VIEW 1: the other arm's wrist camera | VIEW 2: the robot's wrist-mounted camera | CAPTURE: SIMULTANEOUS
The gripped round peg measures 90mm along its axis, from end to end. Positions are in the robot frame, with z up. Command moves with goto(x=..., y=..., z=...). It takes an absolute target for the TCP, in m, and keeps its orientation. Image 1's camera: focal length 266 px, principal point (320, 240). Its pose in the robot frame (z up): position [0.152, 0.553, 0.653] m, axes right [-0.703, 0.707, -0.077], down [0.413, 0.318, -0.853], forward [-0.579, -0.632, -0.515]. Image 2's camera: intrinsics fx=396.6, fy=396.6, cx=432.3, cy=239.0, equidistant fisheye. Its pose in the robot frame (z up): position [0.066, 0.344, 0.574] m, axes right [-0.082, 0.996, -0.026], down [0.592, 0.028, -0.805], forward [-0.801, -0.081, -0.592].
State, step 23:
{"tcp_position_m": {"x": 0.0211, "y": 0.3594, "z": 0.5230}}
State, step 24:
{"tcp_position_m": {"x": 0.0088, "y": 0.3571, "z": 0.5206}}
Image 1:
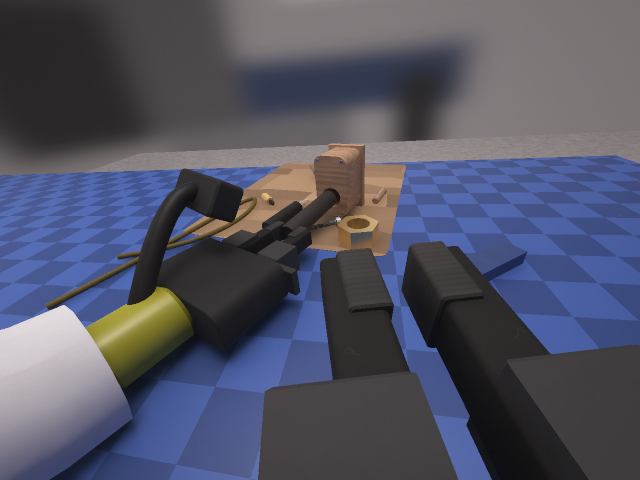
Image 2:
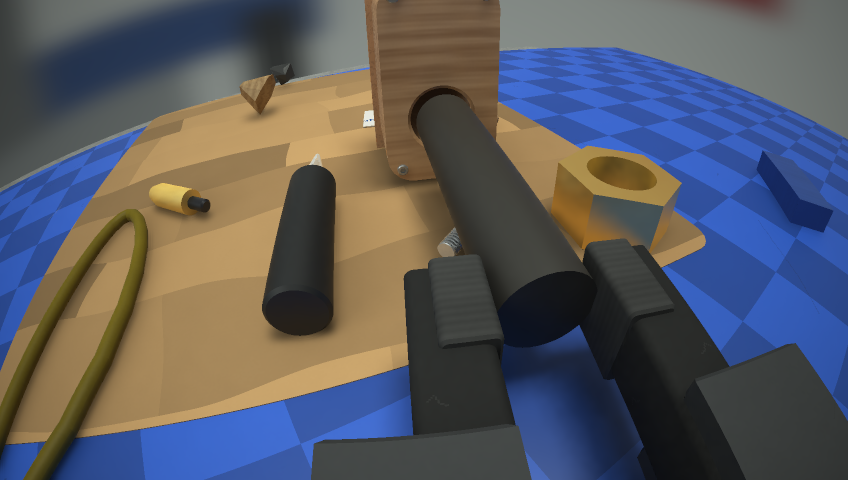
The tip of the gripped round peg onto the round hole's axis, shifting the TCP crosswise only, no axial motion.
goto(x=0.0087, y=0.3573, z=0.5198)
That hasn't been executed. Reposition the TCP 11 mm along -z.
goto(x=0.0088, y=0.3571, z=0.5096)
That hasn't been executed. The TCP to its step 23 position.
goto(x=0.0211, y=0.3594, z=0.5230)
